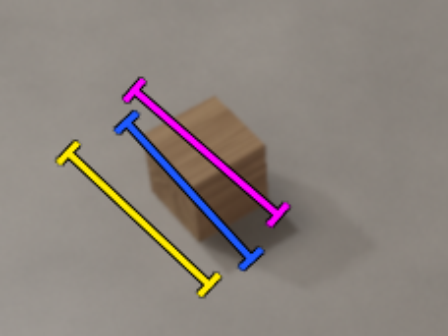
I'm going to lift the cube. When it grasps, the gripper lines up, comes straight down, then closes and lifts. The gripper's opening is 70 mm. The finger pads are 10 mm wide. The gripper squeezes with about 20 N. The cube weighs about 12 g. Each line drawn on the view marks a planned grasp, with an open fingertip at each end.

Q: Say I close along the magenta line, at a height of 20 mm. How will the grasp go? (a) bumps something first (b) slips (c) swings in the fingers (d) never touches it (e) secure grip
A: e
